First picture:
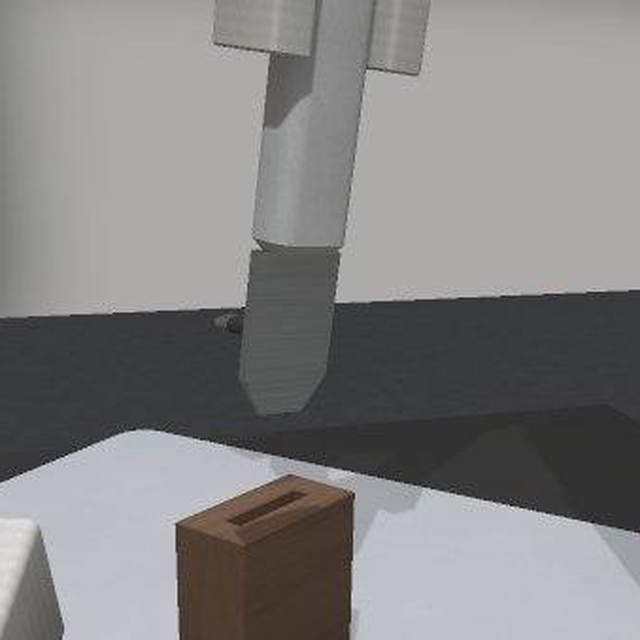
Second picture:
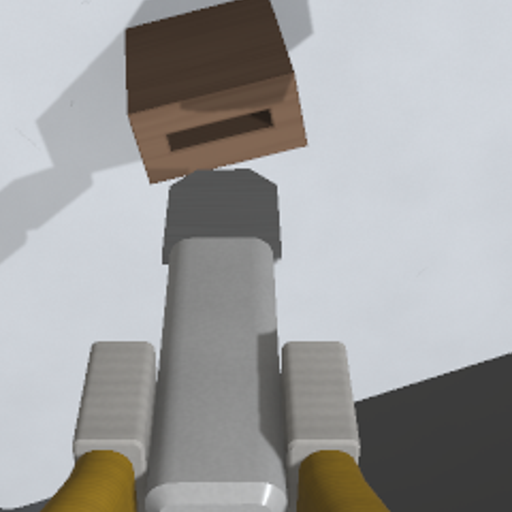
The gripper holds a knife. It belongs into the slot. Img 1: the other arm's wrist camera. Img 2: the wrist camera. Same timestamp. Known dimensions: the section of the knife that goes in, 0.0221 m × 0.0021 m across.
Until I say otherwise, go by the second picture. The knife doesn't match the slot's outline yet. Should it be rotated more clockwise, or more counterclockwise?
It should be rotated more counterclockwise.

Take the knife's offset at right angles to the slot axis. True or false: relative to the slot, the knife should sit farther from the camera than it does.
True

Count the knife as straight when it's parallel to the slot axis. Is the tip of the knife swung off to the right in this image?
Yes.

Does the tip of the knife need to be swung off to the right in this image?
No.

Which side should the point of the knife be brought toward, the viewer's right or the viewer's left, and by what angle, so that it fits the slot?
The viewer's left, 5°

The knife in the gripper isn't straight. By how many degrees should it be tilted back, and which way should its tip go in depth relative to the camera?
3°, tip toward the camera
